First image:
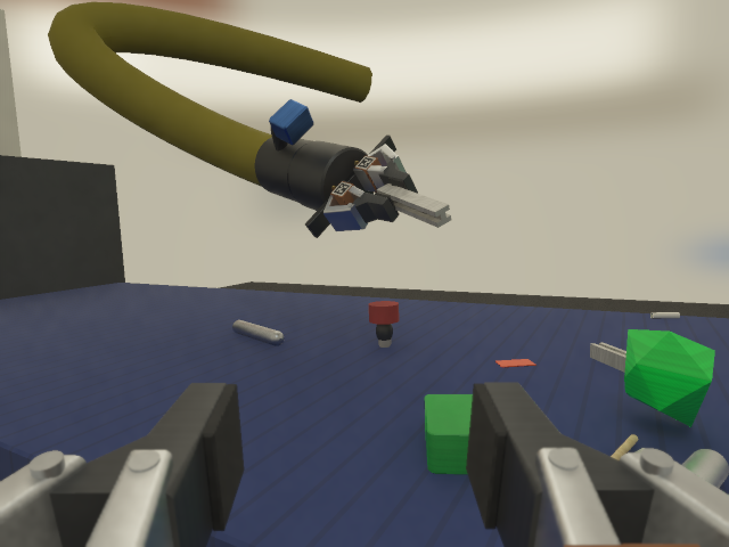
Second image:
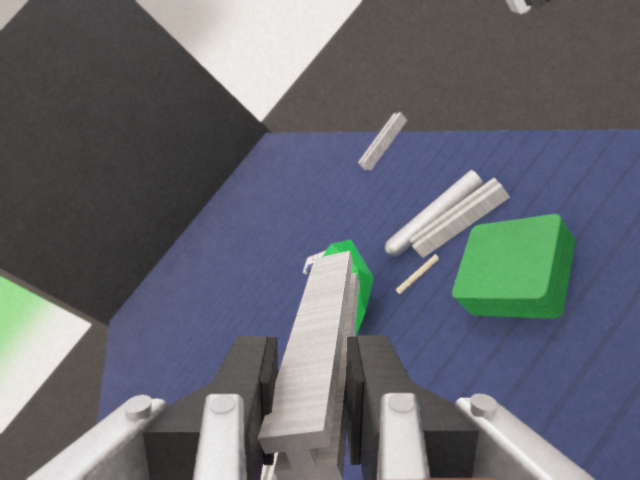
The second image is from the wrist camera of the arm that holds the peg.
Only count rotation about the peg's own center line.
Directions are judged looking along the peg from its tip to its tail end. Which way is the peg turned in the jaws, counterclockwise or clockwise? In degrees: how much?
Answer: Clockwise, 18 degrees

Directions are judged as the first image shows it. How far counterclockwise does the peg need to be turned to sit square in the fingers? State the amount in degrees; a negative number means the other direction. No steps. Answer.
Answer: +18
